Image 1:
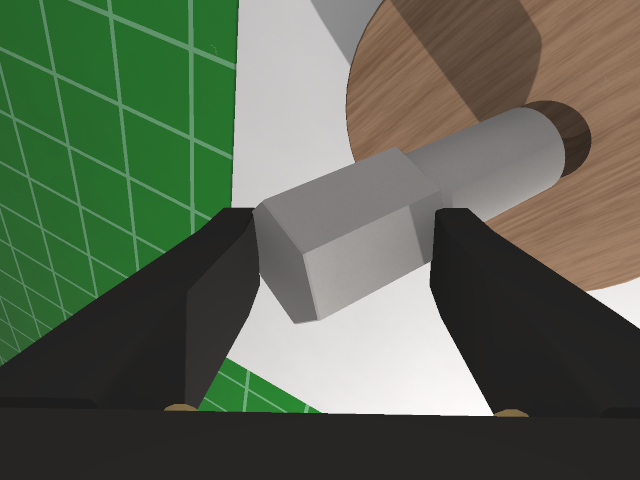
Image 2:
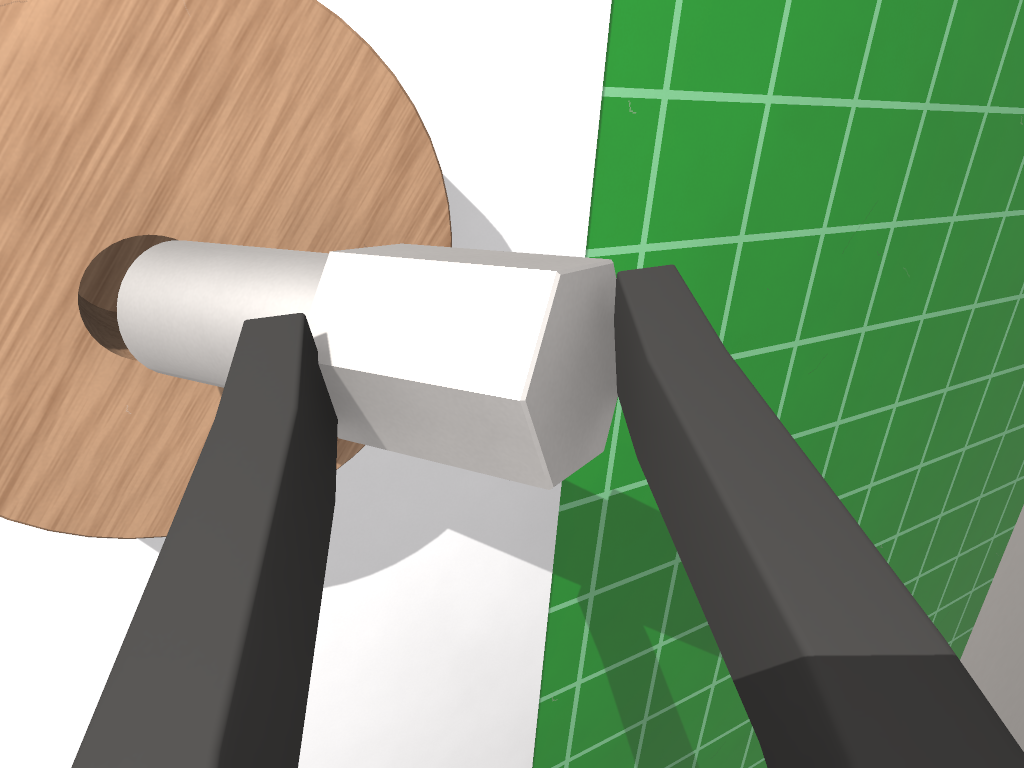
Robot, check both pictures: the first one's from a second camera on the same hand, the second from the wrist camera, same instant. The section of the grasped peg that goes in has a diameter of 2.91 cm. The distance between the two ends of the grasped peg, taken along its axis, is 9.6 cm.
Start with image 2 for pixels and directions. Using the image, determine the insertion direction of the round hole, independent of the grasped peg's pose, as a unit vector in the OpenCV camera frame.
[-0.54, -0.38, 0.75]
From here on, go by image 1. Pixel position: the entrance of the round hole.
x=544, y=141
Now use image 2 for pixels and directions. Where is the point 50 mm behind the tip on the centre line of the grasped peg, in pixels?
x=357, y=336
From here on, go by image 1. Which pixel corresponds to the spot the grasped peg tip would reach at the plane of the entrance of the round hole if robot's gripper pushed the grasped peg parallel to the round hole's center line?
x=532, y=138
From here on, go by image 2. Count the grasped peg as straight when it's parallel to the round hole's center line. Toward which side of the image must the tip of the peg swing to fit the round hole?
Right
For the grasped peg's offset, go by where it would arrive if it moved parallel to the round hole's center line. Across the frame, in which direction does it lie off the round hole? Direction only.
right
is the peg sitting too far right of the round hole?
yes
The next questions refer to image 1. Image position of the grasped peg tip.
x=526, y=150
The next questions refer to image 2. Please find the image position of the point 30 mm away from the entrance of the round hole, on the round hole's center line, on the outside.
x=182, y=346
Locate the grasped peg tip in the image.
x=180, y=308
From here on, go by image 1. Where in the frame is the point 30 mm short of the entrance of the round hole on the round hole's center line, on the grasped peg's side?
x=524, y=182
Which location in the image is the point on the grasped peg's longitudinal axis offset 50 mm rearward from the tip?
x=412, y=203
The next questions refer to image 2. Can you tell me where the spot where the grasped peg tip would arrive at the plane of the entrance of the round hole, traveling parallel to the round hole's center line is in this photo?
x=171, y=295
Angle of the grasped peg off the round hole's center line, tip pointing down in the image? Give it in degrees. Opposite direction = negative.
+5.0
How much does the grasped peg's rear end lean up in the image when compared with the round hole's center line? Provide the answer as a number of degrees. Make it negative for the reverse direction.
+5.0
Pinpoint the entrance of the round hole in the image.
x=153, y=300
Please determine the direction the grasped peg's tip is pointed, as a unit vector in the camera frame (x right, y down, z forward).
[-0.86, -0.15, 0.49]
